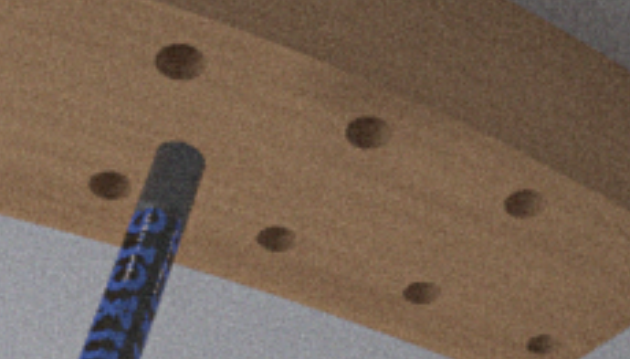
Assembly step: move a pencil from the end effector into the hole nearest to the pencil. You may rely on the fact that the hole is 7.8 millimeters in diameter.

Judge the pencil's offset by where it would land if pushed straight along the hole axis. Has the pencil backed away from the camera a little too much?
Yes
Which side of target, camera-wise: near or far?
Far.
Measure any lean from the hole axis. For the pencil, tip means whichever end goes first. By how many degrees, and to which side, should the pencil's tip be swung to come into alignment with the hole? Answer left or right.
12 degrees, left
